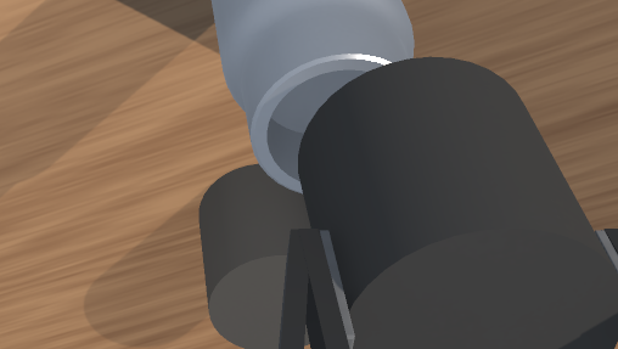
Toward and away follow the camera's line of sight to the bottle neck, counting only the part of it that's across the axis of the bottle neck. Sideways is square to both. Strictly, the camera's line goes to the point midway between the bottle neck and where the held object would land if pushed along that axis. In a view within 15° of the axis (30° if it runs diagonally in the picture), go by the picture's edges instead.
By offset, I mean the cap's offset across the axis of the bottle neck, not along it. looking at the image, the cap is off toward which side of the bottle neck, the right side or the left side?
the right side
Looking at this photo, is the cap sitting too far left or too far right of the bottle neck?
It's sitting too far right.
